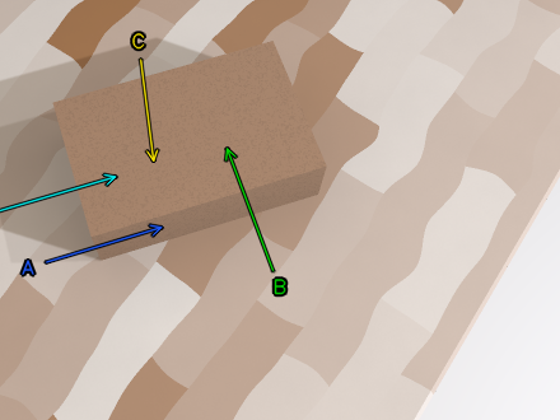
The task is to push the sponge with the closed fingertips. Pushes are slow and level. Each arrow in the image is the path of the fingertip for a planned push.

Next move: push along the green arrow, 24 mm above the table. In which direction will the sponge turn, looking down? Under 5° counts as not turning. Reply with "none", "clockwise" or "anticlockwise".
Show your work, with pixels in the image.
The push goes from (273, 270) to (227, 148).
In the image, it goes mostly up.
The center of mass is at (188, 149). Projected to the push's height, it's at (187, 139).
The push's line passes right of the center of mass.
Pushing up, right of the center of mass, turns it counterclockwise.
Answer: anticlockwise
